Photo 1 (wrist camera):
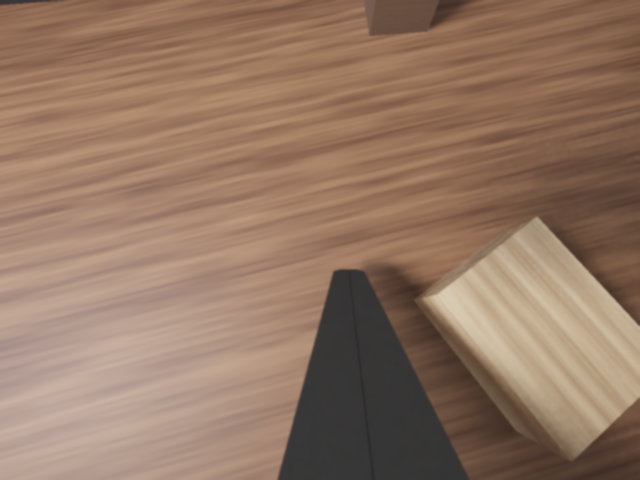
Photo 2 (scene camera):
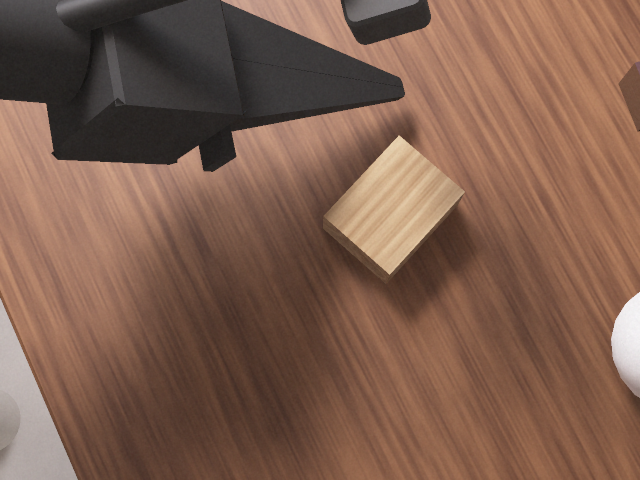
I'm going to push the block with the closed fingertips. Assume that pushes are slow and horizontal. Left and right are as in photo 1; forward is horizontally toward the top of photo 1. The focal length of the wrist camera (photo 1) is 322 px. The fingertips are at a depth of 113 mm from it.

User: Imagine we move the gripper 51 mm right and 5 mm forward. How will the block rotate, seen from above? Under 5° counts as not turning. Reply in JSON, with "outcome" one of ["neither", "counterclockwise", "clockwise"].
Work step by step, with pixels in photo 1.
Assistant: The push goes from (348, 273) to (492, 259).
In photo 1, it goes mostly right.
The center of mass is at (526, 327). Projected to the push's height, it's at (534, 327).
The push's line passes above the center of mass.
Pushing right, above the center of mass, turns it clockwise.
Answer: {"outcome": "clockwise"}

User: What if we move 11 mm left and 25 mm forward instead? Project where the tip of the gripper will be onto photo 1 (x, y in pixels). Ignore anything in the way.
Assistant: (317, 205)

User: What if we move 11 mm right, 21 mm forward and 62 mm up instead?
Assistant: (436, 105)
